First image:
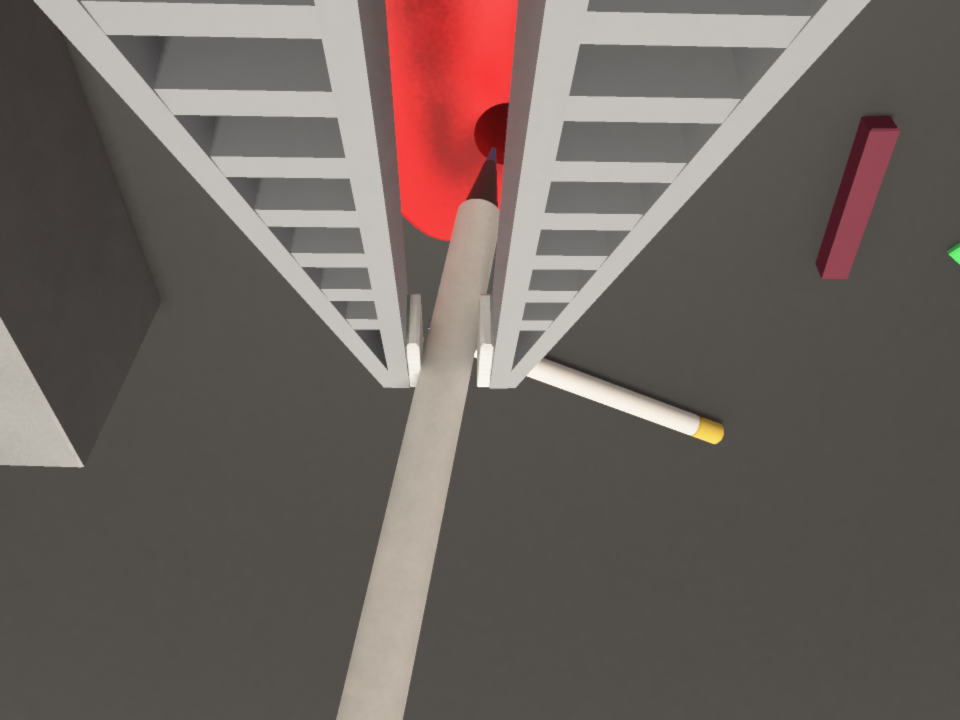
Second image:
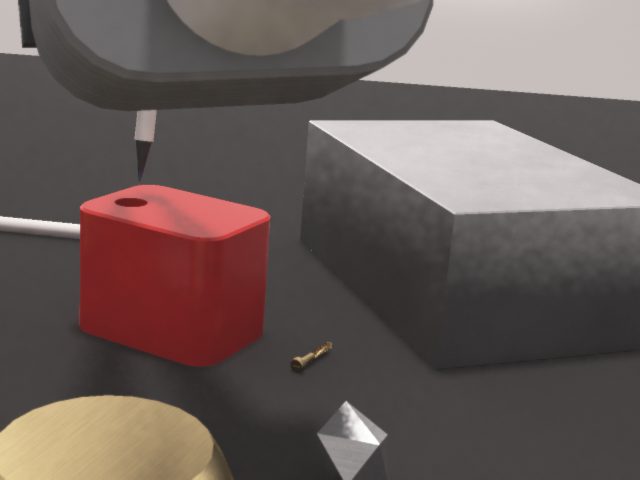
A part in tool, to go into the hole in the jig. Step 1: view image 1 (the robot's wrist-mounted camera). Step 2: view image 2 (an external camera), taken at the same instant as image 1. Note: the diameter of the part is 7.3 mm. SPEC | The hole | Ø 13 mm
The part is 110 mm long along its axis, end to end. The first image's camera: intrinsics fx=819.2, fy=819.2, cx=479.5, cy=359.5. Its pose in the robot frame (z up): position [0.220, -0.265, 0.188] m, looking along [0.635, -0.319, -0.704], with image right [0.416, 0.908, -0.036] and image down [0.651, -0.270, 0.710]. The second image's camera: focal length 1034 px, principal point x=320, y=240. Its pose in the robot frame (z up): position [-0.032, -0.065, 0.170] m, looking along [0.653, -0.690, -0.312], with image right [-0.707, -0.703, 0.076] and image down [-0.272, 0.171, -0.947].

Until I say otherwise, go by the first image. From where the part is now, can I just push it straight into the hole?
No. Swing the part's rear end 7° right and 11° toward the camera, pivoting on its leading end. Shift the part 3 mm right and 2 mm away from the camera. Then push it straight in.
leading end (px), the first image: x=493, y=148
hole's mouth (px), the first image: x=508, y=134
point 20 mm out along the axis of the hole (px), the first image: x=507, y=195
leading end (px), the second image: x=139, y=181
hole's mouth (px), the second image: x=131, y=202
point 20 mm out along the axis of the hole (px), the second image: x=132, y=153
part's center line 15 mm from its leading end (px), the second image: x=143, y=143
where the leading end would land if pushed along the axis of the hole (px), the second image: x=139, y=204
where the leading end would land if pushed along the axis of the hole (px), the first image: x=494, y=122
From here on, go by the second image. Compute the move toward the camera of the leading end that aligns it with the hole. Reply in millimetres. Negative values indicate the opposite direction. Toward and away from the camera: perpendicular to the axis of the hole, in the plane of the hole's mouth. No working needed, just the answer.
-2
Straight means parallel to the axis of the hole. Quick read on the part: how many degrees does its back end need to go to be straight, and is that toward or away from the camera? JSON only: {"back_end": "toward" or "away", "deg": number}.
{"back_end": "toward", "deg": 12}
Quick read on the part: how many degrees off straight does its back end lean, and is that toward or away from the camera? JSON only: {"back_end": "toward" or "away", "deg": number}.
{"back_end": "away", "deg": 12}
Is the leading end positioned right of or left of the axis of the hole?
right
